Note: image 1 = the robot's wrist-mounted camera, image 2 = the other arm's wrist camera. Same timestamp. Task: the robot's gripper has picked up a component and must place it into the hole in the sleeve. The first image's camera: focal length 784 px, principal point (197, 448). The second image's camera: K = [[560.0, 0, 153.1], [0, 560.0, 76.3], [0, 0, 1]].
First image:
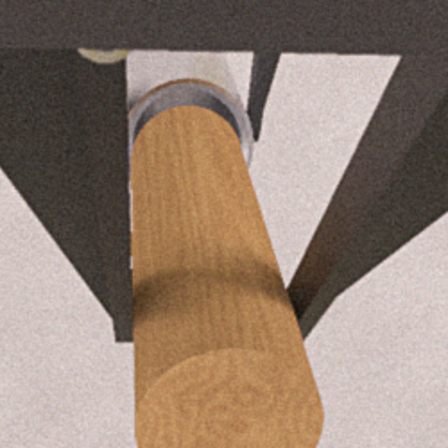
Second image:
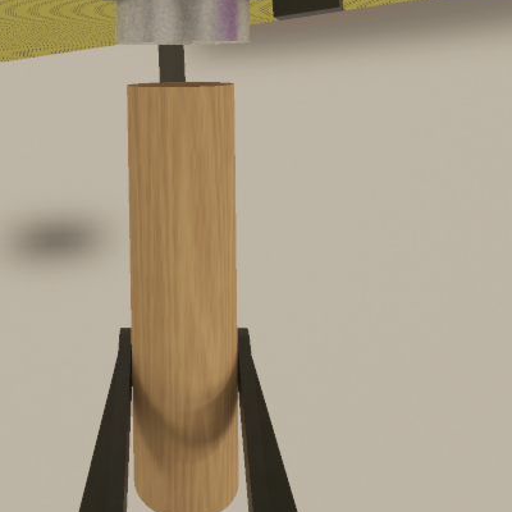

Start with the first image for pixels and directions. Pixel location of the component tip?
(187, 164)
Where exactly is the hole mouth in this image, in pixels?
(187, 149)
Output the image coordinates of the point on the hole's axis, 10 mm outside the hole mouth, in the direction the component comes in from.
(189, 161)
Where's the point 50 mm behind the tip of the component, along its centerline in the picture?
(199, 244)
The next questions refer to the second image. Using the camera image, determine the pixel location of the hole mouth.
(182, 43)
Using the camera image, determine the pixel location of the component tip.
(180, 84)
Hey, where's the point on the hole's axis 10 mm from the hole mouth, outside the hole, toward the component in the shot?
(183, 77)
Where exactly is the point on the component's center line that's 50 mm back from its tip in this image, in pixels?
(182, 253)
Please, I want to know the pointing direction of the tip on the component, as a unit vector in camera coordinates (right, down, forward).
[-0.02, -1.00, -0.03]
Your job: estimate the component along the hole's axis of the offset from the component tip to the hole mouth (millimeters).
12 mm
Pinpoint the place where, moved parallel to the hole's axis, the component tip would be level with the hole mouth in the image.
(179, 43)
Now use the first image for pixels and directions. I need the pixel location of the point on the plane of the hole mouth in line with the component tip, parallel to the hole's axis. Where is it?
(184, 149)
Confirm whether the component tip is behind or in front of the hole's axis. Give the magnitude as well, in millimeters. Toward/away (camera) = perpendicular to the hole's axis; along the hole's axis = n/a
0 mm
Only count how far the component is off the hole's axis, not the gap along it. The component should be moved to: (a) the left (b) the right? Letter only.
b
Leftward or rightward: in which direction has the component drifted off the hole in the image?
Leftward
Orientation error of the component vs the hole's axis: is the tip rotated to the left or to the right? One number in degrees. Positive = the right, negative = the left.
0
